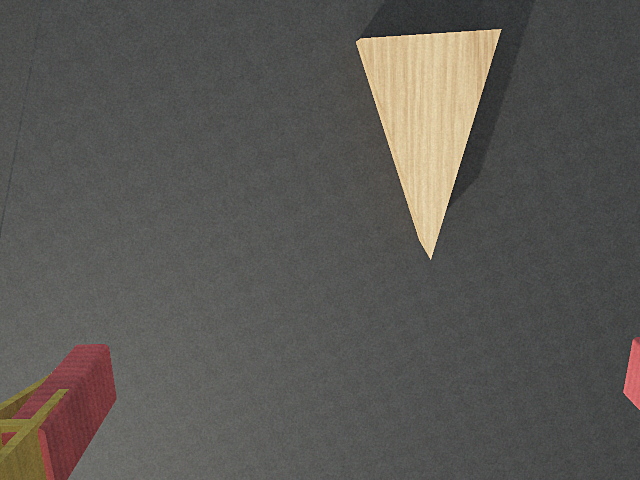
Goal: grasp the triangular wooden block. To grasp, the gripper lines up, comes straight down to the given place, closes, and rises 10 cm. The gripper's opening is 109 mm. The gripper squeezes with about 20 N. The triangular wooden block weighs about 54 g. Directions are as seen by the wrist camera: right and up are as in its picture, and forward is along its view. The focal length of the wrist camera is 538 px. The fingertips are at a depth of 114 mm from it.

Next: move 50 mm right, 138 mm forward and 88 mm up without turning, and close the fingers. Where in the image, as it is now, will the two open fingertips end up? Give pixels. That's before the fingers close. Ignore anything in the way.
(333, 113) and (565, 110)

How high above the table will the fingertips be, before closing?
13 mm

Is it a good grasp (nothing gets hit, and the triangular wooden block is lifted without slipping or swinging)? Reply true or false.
true

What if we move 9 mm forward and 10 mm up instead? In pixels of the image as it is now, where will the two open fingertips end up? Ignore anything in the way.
(129, 320) and (603, 313)

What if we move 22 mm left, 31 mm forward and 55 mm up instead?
(77, 141) and (479, 135)

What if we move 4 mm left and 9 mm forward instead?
(110, 362) and (585, 356)

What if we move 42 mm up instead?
(113, 173) and (626, 165)
